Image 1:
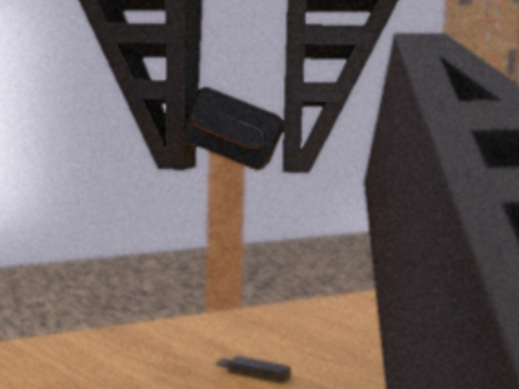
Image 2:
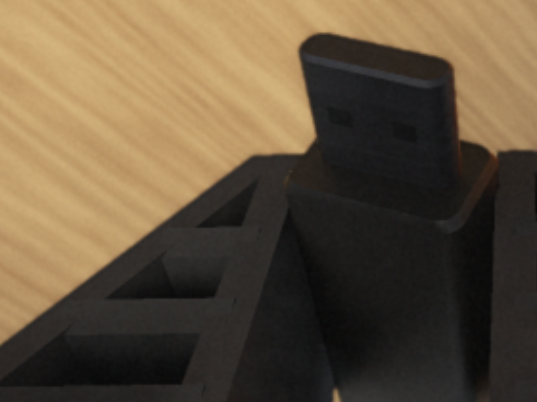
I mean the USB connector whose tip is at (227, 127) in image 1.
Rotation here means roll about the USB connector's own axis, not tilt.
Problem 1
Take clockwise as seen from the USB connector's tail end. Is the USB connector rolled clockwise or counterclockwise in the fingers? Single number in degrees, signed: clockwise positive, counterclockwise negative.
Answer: -21
